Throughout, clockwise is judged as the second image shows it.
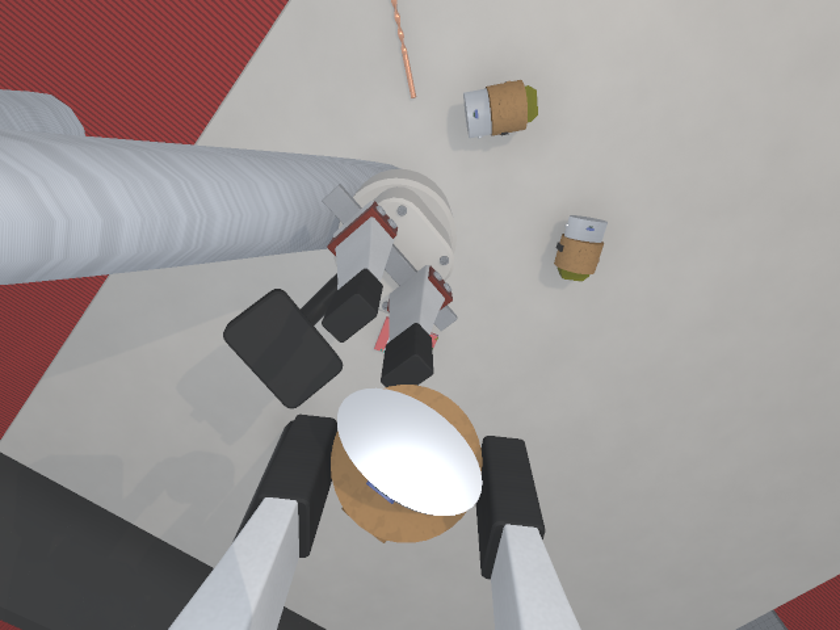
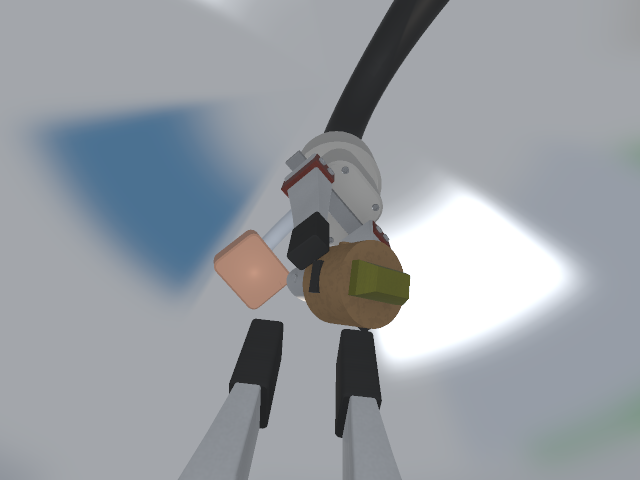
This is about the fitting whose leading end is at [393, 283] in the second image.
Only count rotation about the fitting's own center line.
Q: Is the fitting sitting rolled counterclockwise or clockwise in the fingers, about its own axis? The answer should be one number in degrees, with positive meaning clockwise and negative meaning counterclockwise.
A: -29.4
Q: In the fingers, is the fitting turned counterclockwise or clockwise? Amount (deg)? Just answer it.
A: 29.4 degrees counterclockwise
